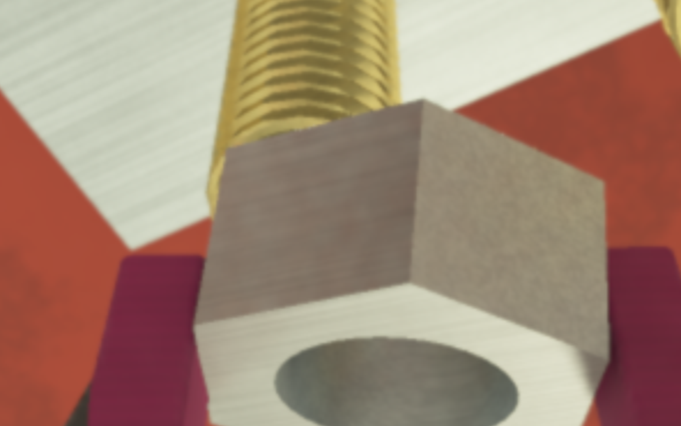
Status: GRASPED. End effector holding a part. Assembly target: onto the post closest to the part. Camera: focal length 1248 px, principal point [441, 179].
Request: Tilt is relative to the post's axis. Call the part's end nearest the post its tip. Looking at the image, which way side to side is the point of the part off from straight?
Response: Right
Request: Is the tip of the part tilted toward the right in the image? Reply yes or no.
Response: yes
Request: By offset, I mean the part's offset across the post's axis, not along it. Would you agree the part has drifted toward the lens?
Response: Yes
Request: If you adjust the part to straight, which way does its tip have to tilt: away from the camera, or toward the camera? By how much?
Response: Away from the camera, 21 degrees
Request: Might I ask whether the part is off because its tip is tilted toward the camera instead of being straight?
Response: Yes
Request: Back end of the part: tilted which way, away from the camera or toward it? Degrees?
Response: Away from the camera, 21°
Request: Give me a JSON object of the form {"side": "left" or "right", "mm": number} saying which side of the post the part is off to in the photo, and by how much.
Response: {"side": "right", "mm": 11.5}
